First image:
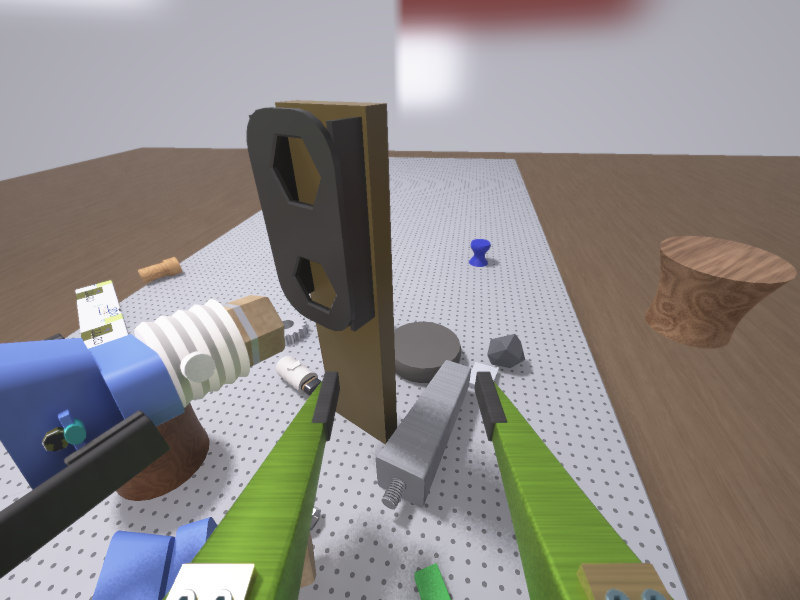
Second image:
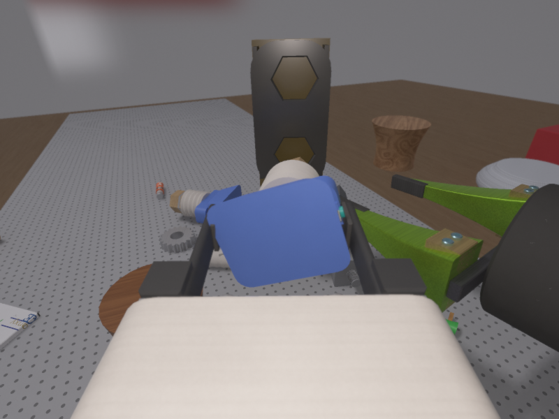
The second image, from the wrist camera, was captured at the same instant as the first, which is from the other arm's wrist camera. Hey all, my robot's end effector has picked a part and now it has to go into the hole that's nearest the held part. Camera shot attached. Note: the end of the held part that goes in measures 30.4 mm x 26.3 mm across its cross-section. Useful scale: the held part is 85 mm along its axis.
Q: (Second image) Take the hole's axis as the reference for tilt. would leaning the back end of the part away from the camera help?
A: yes

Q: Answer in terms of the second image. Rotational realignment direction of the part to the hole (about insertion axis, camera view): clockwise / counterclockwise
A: clockwise

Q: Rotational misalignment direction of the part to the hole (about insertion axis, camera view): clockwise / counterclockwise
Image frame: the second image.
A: counterclockwise

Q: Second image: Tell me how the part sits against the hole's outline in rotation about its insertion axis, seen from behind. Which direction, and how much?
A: Counterclockwise, 18 degrees

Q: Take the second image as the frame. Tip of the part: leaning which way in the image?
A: Right

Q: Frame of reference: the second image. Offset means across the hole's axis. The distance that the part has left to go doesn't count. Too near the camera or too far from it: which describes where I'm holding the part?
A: Too far from it.
